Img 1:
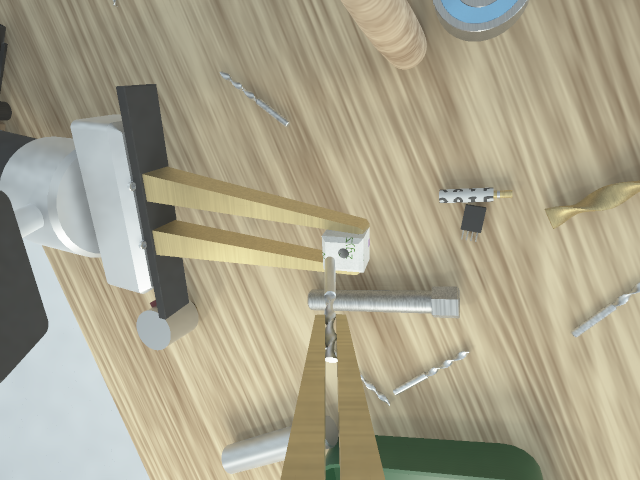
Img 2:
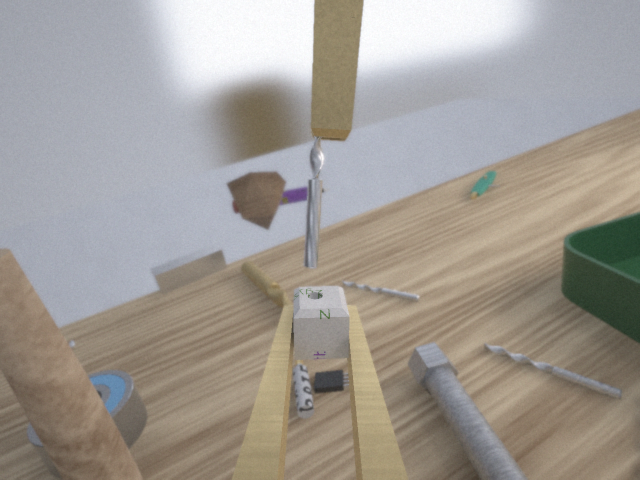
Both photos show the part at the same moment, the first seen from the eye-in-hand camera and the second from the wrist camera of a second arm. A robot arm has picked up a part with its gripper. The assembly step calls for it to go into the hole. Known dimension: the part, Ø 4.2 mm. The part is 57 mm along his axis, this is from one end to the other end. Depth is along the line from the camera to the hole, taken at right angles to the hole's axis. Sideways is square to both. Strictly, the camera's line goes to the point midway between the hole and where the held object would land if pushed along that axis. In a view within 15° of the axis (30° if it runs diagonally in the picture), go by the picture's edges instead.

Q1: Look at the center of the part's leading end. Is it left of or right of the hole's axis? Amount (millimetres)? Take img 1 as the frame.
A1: left, 3.4 mm
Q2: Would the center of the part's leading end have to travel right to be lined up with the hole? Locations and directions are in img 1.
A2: yes
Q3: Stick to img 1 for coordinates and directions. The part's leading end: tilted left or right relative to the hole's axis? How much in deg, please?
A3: left, 15 deg
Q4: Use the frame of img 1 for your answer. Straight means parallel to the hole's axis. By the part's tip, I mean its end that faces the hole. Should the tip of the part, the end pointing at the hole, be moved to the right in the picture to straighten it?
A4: Yes
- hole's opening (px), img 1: [343, 253]
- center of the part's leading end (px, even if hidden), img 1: [329, 260]
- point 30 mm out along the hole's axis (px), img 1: [324, 286]
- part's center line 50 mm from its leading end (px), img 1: [330, 342]
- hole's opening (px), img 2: [315, 295]
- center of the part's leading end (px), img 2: [310, 267]
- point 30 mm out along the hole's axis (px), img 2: [313, 200]
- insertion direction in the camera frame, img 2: [0.01, 0.94, 0.33]
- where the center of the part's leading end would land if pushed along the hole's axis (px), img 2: [311, 300]
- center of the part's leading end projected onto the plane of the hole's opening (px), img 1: [336, 249]
